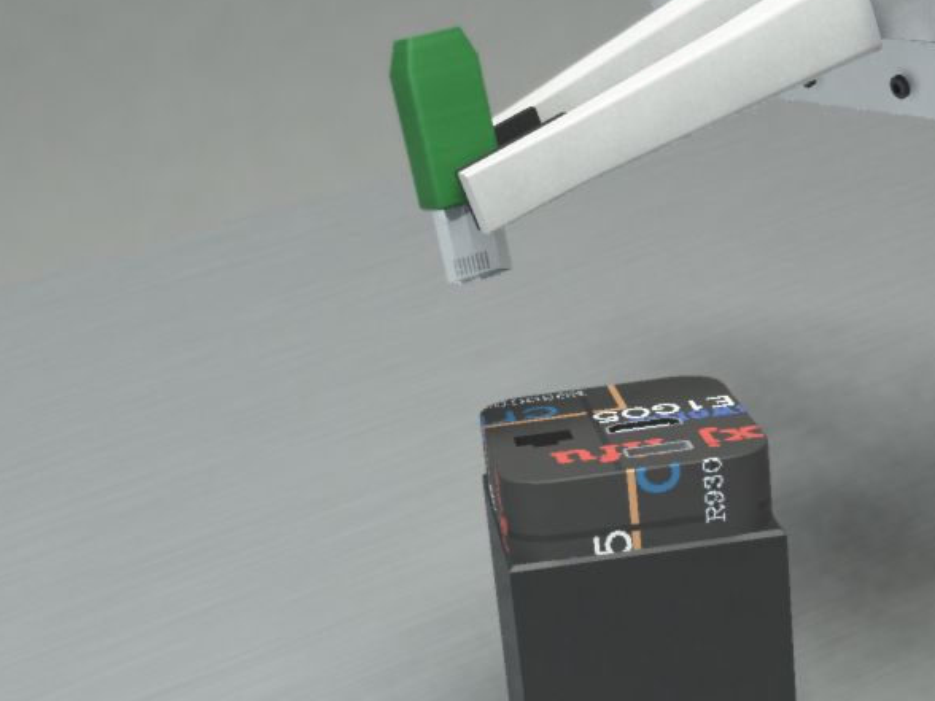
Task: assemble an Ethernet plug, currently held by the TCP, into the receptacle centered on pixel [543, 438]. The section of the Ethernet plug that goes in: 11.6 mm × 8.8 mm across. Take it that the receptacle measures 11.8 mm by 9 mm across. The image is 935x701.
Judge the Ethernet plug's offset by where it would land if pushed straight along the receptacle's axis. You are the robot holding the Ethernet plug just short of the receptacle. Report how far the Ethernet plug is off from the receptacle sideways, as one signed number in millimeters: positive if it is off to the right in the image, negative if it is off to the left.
-9 mm

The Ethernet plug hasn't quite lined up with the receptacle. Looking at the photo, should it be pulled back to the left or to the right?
It should be pulled back to the right.

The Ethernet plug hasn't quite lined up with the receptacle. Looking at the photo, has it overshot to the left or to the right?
It has overshot to the left.

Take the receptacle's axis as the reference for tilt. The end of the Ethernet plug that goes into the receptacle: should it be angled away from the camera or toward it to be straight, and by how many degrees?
Away from the camera, 4.2°

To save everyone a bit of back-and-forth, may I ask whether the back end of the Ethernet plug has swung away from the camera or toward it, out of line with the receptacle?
Away

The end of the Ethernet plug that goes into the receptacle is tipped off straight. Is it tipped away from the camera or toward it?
toward

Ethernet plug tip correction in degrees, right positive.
-6.1

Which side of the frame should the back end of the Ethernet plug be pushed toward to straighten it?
Right
